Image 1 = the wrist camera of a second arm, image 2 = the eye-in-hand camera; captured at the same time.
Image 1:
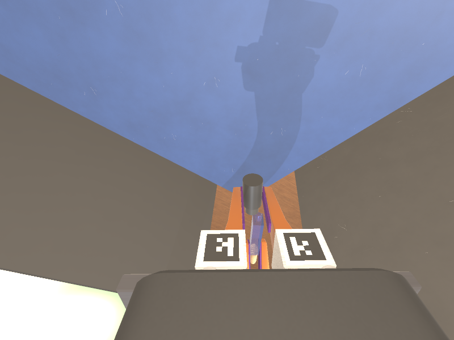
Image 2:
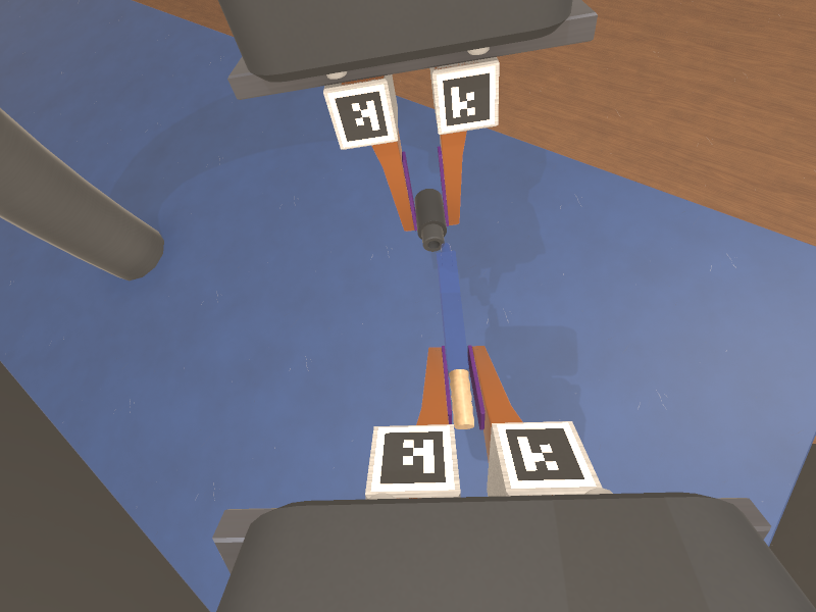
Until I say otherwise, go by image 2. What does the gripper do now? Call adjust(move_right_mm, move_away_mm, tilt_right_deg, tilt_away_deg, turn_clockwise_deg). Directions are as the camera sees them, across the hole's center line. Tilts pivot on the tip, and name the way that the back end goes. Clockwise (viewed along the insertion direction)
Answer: adjust(-4.1, 1.2, 1, -7, 0)
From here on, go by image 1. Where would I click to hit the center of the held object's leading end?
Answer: [258, 214]
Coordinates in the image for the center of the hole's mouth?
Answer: [251, 210]
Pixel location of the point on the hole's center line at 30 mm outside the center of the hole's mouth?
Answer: [250, 240]
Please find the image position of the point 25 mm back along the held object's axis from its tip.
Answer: [255, 235]
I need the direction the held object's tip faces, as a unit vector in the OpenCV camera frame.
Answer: [-0.01, -0.71, -0.70]
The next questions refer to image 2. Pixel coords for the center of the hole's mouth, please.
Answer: [433, 245]
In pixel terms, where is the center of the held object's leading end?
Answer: [445, 245]
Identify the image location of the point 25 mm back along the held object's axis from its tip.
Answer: [452, 308]
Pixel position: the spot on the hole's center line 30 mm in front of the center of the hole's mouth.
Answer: [442, 315]
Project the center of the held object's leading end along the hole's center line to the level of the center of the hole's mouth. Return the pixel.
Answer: [444, 241]
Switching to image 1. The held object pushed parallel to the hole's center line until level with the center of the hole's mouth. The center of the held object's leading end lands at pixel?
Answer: [258, 211]
